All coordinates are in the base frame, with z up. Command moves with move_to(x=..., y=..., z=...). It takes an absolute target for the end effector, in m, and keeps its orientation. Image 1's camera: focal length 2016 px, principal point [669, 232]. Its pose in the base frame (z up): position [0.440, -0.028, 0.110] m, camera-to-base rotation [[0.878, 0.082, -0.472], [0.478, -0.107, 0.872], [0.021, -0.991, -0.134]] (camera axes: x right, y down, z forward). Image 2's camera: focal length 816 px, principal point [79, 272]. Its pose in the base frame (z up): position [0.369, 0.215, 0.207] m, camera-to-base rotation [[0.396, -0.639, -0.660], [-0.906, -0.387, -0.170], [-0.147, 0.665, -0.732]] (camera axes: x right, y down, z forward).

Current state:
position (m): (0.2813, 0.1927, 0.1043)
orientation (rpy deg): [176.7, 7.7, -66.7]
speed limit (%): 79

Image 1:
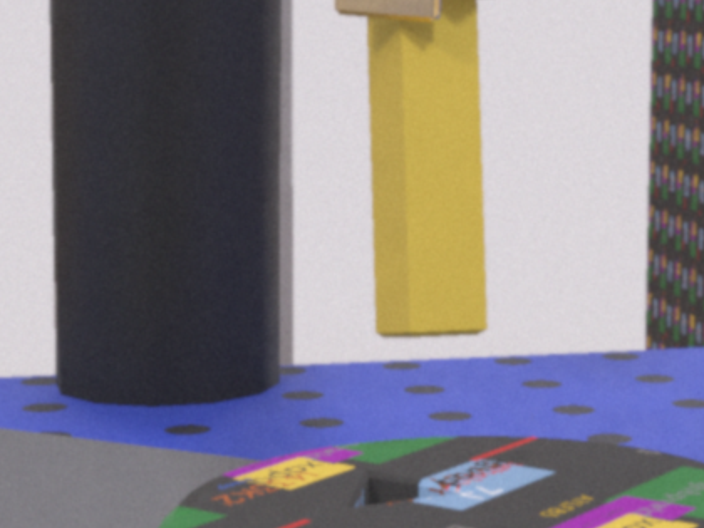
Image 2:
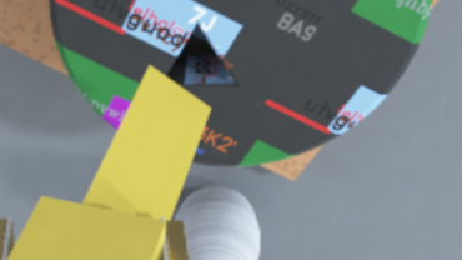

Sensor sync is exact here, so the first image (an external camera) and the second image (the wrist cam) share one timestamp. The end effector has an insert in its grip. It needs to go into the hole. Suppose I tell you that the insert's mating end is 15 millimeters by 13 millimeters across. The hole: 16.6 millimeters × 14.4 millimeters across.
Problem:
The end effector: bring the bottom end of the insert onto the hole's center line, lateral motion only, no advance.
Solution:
move_to(x=0.2812, y=0.1872, z=0.1043)
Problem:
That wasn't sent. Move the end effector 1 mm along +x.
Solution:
move_to(x=0.2823, y=0.1927, z=0.1043)
